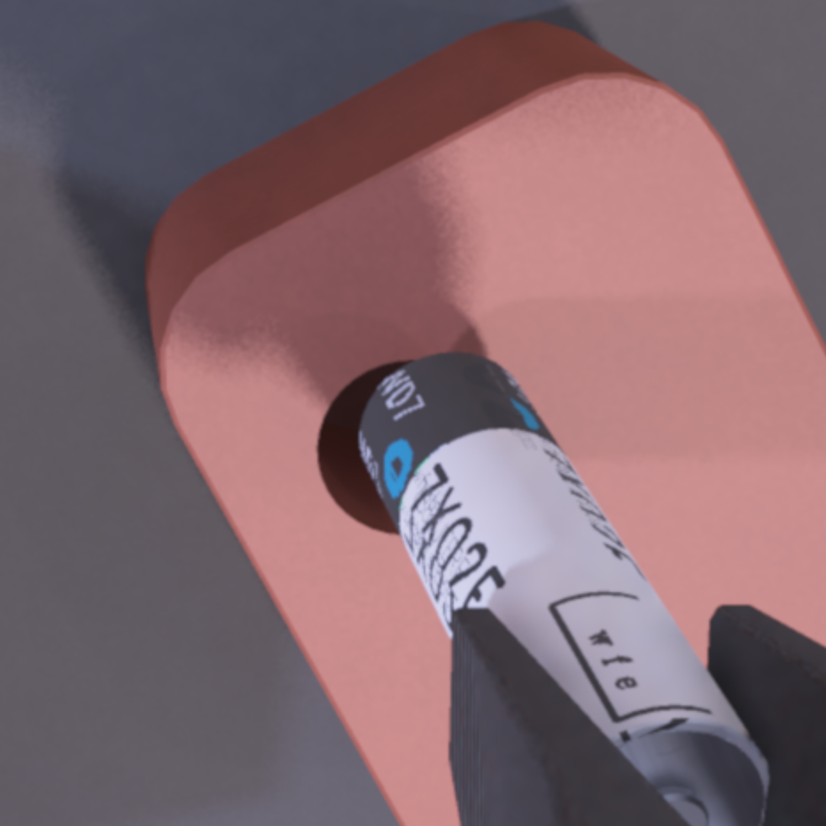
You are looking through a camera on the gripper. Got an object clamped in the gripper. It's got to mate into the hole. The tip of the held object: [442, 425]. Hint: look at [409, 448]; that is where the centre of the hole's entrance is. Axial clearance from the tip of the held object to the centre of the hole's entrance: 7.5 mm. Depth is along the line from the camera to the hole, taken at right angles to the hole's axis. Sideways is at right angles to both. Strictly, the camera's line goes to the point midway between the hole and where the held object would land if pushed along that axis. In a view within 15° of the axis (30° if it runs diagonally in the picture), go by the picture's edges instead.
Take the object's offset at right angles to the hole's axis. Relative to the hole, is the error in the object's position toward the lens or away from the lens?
Toward the lens
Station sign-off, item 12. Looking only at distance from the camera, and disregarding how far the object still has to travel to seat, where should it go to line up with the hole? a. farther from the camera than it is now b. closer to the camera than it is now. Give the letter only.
a
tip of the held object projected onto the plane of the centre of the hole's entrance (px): [427, 398]
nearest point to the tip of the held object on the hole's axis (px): [423, 477]
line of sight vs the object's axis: 33°
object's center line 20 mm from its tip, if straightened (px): [489, 510]
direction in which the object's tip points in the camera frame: [-0.09, -0.40, 0.91]
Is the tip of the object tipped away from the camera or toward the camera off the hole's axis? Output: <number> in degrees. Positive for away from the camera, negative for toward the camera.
-13
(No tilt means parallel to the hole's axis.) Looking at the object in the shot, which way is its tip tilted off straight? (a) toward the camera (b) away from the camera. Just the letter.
a
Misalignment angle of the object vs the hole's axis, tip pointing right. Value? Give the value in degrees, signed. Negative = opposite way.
-1
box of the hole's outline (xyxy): [317, 360, 501, 534]
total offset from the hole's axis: 5 mm
